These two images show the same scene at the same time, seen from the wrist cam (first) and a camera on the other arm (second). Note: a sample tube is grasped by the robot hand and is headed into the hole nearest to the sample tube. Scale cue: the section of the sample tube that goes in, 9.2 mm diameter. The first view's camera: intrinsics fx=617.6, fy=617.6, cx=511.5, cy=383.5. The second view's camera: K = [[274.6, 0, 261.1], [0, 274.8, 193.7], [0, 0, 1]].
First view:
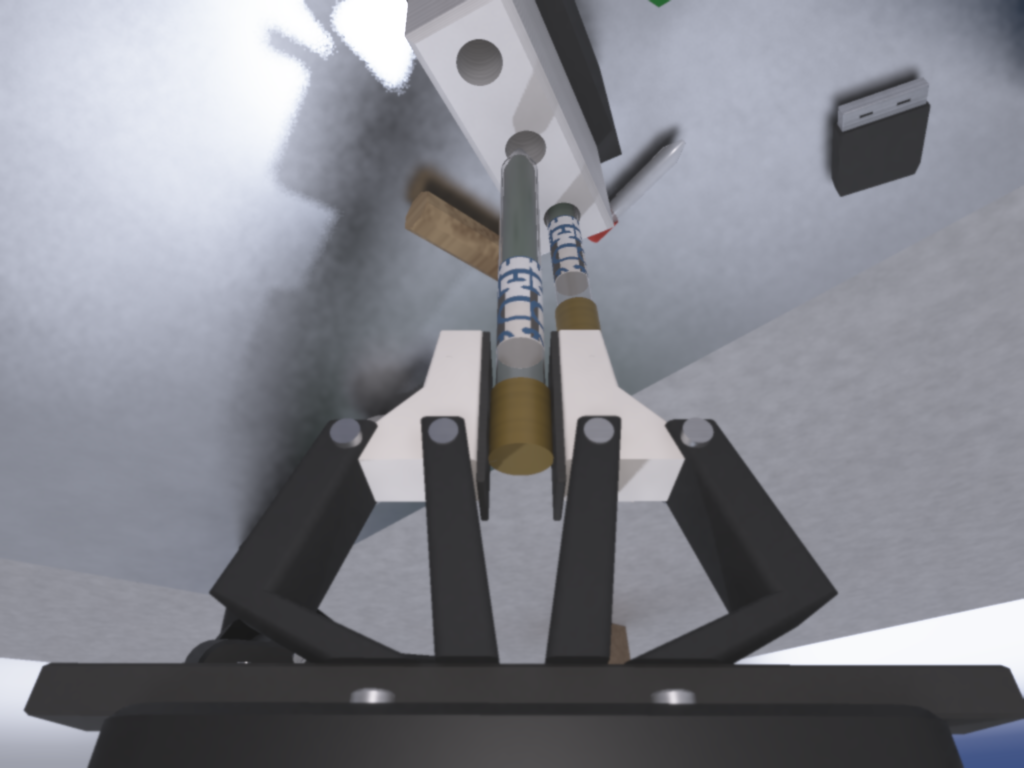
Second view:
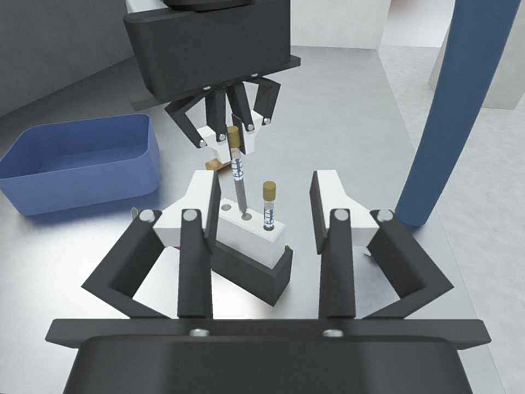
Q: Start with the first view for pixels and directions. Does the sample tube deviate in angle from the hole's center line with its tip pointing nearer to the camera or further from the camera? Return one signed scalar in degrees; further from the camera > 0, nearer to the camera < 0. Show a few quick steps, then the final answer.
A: If it were straight, the sample tube would be seen about 34° from end-on
It's seen about 32° from end-on
Its rear end leans 34 - 32 = 2° nearer to the camera, so its tip points further from the camera
Answer: 2
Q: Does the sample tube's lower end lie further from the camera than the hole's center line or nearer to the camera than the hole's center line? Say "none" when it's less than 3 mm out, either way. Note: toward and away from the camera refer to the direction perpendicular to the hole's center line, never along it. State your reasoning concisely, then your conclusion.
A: The first view: tip at [519, 152], hole at [525, 149]
The second view: tip at [244, 214], hole at [246, 216]
Let g be the gap along the axis, d the offset away from the first view's camera, and s the offset to the right in the first view
s ≈ -1.7 mm
In the first view it looks 0.4 mm out along the axis: 0.56 g + 0.83 d + 0.01 s = 0.4
In the second view it looks 2.6 mm out along the axis: 0.71 g - 0.59 d + 0.38 s = 2.6
Solving: g = 3.2 mm, d = -1.7 mm
Answer: none
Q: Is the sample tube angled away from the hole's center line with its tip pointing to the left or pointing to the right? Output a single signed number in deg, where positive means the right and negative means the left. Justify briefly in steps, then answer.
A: Tip at [519, 152]
50 mm back along its center line: [520, 290]
If it were straight, that would be at [532, 294]
The difference has a component of 12.3 px to the left
At about 4.8 px/mm, that's 12.3 / 4.8 = 2.6 mm
Its rear end leans asin(2.6 / 50) = 3° that way, so its tip points to the right
Answer: 3
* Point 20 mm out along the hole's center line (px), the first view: [530, 198]
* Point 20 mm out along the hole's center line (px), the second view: [245, 201]
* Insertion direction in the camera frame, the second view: [0.01, 0.76, 0.65]
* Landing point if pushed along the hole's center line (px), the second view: [244, 216]
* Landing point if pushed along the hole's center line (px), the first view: [518, 144]
